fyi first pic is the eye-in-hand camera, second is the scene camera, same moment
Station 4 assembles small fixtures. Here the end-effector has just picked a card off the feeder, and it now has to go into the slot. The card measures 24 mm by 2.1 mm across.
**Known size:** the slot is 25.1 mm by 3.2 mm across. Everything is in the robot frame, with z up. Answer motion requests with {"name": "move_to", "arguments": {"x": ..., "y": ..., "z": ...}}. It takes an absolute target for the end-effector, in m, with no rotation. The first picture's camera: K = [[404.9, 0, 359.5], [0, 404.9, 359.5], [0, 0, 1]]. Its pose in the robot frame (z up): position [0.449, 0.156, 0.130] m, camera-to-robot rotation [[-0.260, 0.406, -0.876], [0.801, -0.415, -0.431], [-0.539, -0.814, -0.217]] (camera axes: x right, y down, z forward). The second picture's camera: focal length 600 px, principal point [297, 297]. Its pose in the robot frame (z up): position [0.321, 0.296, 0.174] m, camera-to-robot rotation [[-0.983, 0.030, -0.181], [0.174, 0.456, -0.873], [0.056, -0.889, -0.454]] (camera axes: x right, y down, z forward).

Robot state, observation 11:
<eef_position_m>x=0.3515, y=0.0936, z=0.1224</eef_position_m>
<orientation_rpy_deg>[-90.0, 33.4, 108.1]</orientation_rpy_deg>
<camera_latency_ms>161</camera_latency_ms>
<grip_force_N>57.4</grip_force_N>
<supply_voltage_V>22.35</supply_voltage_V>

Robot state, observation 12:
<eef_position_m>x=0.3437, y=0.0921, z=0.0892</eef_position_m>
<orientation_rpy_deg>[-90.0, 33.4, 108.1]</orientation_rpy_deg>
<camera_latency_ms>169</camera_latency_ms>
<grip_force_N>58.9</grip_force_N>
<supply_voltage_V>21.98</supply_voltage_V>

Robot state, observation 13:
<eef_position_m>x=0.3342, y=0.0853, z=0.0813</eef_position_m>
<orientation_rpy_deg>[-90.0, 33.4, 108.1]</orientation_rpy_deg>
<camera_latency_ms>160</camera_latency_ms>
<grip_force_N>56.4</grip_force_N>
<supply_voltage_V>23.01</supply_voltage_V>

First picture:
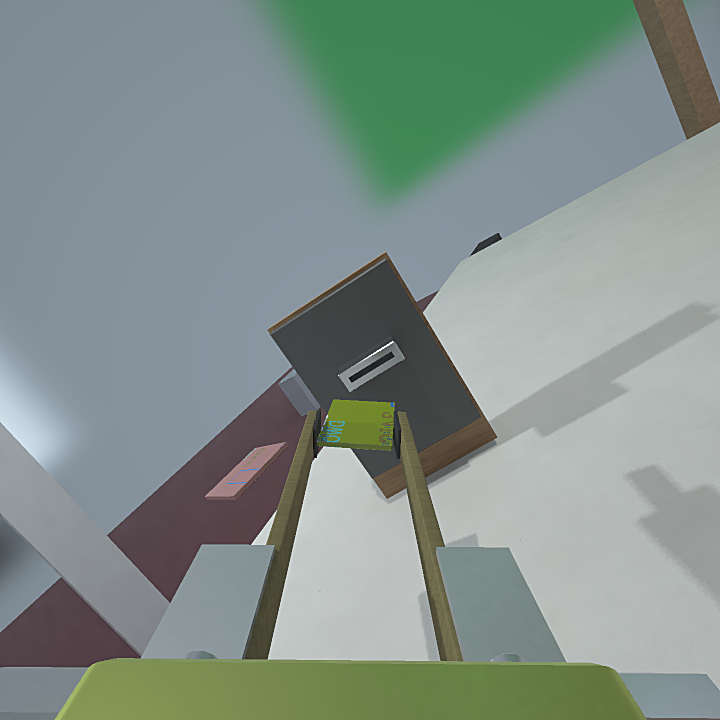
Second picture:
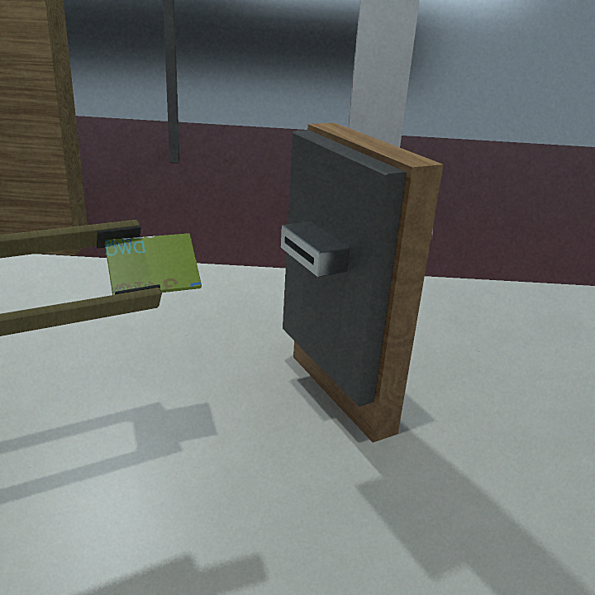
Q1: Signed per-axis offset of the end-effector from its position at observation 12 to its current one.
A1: x=-0.0095, y=-0.0068, z=-0.0079
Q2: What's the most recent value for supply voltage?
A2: 23.01 V
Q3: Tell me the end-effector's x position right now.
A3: 0.3342
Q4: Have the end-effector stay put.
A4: {"name": "move_to", "arguments": {"x": 0.3342, "y": 0.0853, "z": 0.0813}}
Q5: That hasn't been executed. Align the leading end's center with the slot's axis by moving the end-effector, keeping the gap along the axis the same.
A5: {"name": "move_to", "arguments": {"x": 0.3327, "y": 0.0899, "z": 0.0812}}
